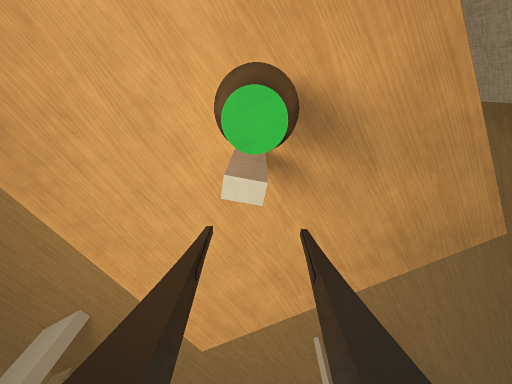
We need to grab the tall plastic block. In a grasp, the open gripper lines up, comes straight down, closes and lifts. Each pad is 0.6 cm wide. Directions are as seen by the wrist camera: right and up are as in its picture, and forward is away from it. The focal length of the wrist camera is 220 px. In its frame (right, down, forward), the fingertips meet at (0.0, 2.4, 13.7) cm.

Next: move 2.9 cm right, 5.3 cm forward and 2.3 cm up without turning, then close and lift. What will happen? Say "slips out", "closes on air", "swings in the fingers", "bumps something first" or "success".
bumps something first
